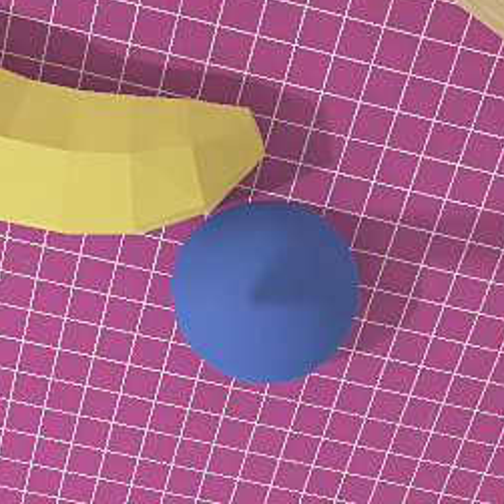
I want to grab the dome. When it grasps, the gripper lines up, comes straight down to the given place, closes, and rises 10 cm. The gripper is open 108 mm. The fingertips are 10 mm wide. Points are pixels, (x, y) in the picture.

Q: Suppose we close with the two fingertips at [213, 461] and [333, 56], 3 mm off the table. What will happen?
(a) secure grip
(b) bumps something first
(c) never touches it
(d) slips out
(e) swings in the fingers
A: a
